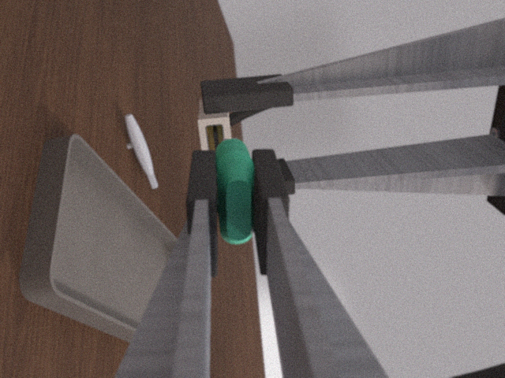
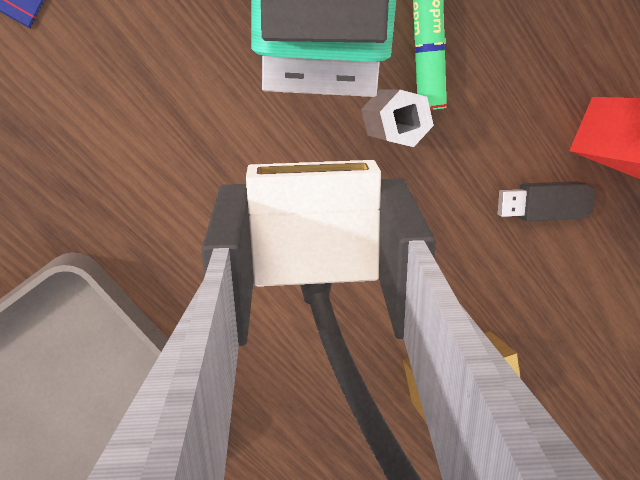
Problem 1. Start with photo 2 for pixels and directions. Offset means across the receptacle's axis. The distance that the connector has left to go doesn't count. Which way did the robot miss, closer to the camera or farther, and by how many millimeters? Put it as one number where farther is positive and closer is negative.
-4 mm
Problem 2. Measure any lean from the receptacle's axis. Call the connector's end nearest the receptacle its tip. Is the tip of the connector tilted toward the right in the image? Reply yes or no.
no
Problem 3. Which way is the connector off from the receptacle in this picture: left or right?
right
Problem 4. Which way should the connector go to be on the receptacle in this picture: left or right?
left
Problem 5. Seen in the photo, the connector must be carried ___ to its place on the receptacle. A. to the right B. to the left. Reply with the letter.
B
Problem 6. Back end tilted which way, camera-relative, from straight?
Toward the camera.
